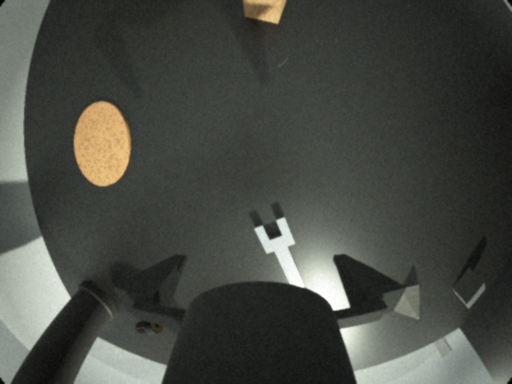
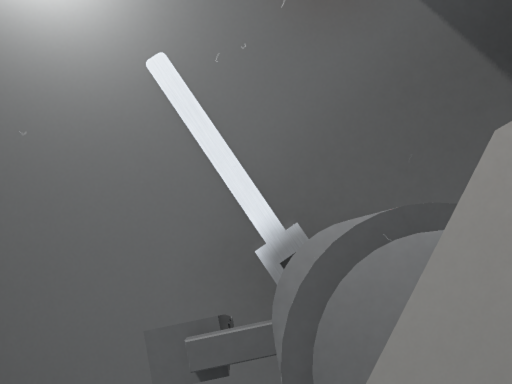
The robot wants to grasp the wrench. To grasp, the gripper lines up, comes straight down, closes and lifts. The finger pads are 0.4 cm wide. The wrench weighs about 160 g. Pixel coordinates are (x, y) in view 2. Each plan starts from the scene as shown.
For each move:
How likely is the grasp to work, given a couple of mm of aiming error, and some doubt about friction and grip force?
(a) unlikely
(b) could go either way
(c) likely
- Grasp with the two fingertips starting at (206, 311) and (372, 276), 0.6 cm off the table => b
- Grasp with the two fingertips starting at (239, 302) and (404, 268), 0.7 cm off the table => a
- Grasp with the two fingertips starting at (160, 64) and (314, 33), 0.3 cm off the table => a
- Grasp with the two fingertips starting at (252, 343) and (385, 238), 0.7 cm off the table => a
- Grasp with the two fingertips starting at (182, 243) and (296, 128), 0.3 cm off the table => c
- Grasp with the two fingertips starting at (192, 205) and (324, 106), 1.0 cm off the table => a
